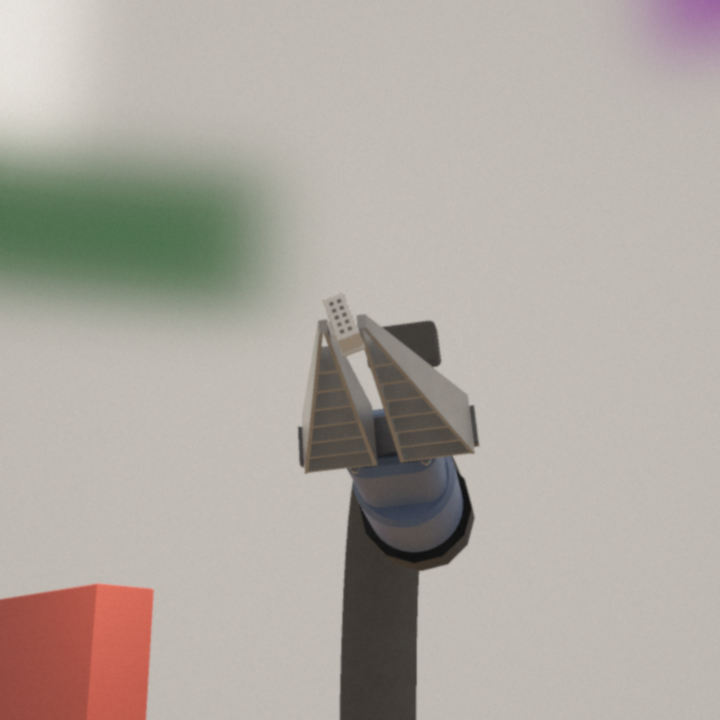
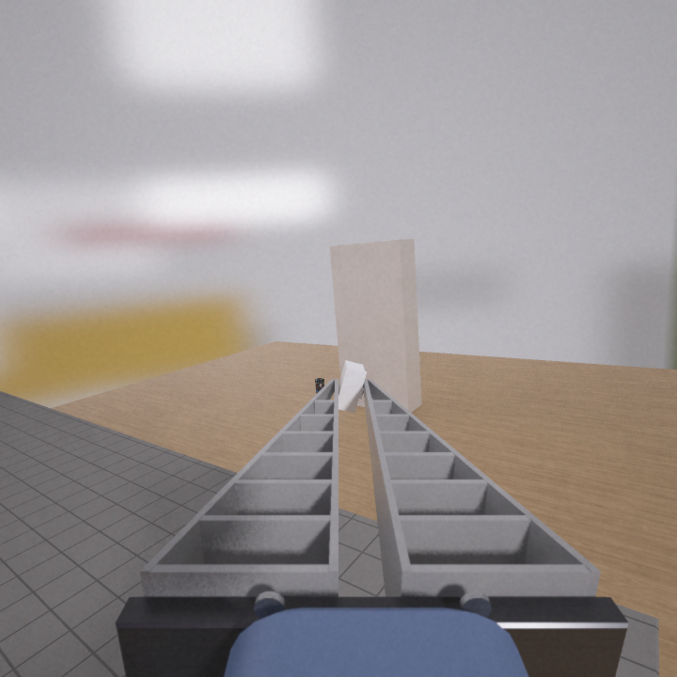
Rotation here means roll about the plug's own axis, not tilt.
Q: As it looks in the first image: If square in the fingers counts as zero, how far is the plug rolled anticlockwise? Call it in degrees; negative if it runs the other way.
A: 15
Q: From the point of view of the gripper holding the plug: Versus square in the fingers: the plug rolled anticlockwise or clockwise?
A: clockwise
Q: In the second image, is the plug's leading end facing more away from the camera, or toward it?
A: away
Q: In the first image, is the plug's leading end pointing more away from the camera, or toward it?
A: toward
